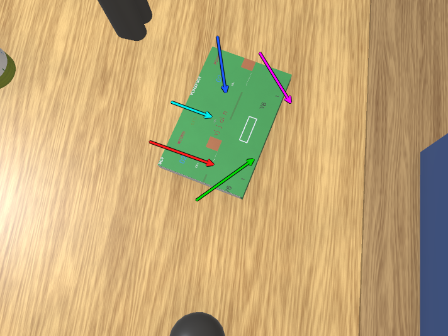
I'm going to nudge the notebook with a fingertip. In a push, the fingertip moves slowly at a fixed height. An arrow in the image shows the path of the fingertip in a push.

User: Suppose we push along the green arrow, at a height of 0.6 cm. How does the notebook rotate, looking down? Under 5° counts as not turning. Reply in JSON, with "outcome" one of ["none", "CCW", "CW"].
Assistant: {"outcome": "CCW"}

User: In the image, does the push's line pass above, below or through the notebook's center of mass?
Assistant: Below it

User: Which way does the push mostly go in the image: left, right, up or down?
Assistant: right

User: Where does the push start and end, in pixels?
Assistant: From [196, 199] to [252, 159]
